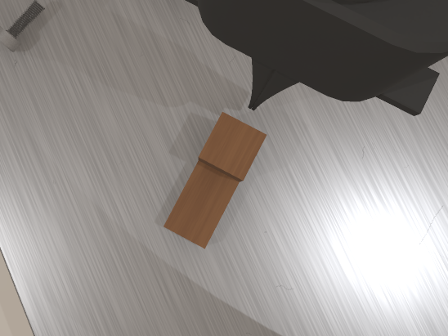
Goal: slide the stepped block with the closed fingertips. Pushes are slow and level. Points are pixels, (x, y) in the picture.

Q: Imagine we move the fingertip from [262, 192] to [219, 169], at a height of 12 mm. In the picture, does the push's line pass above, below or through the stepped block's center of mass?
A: Through it

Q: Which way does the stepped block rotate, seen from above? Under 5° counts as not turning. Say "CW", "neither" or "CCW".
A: neither
